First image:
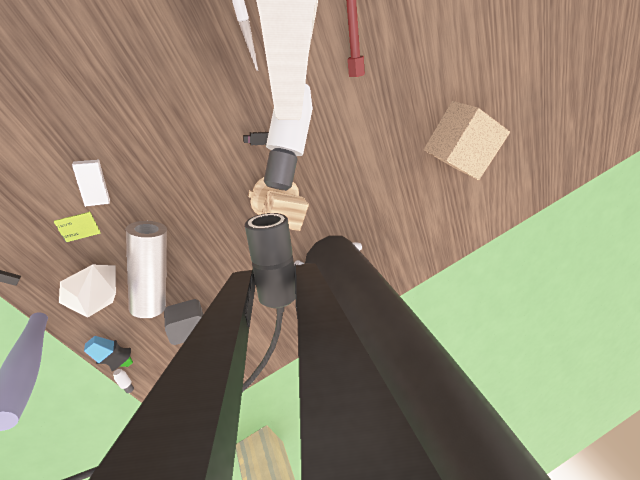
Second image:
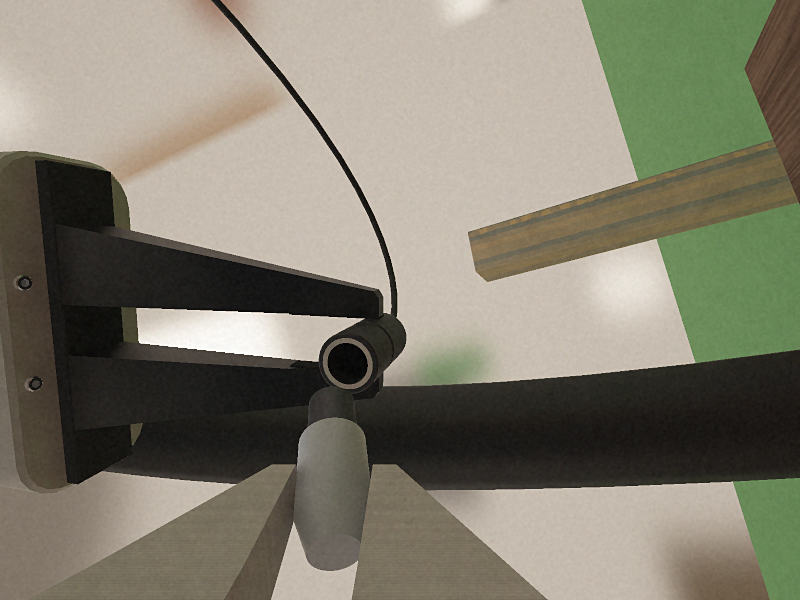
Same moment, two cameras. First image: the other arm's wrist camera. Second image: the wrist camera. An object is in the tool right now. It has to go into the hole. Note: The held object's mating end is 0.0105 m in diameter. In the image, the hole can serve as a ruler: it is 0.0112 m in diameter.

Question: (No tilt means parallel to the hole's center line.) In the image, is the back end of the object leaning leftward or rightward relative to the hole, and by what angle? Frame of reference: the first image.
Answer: Rightward, 20.2°
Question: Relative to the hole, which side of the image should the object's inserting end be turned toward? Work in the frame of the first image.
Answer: Right
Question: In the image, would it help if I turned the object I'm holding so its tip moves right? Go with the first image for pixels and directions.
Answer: Yes
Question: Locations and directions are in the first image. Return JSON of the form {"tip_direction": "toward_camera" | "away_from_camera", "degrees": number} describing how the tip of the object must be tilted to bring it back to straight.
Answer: {"tip_direction": "away_from_camera", "degrees": 21.0}
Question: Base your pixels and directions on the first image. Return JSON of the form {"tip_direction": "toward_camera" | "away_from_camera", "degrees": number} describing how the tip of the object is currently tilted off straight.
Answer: {"tip_direction": "toward_camera", "degrees": 21.0}
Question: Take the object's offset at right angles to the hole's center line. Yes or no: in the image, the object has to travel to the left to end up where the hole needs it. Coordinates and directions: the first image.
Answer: Yes
